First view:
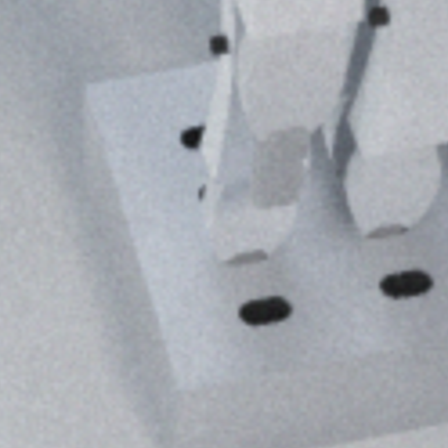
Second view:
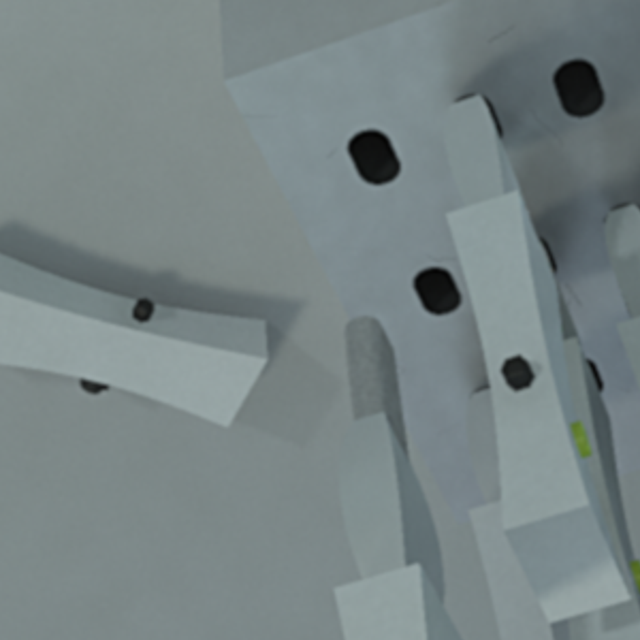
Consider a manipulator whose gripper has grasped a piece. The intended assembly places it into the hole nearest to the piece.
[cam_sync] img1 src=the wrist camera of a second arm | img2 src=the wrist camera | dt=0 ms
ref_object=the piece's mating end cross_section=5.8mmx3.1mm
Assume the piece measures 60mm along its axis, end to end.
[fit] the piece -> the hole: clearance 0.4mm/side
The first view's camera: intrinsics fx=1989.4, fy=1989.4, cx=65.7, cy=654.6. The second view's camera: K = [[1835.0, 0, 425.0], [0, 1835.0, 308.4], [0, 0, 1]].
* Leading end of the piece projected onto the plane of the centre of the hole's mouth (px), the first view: (259, 327)
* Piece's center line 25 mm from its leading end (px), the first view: (295, 27)
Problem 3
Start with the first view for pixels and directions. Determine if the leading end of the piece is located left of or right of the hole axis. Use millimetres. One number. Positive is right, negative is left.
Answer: 0
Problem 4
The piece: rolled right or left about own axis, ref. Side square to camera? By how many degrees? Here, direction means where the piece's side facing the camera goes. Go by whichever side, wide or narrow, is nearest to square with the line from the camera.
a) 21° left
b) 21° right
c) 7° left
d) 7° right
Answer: b
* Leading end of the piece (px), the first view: (275, 197)
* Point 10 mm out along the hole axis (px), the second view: (384, 231)
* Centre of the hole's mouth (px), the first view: (265, 311)
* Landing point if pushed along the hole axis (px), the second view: (345, 154)
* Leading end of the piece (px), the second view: (368, 340)
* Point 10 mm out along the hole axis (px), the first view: (271, 257)
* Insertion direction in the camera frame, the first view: [0.01, 0.47, 0.88]
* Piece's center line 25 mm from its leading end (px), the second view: (400, 591)
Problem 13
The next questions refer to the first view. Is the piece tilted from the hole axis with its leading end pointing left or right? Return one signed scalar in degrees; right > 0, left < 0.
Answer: 0
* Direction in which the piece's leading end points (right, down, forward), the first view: [0.01, 0.47, 0.88]
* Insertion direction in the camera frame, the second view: [-0.11, -0.69, 0.72]
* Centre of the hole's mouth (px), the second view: (374, 157)
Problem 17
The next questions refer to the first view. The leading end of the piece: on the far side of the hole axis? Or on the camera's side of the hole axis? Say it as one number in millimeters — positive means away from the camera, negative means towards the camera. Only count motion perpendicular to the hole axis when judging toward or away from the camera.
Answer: -3
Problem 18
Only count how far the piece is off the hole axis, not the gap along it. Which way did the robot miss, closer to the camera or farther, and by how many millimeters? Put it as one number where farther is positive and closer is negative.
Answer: -3 mm
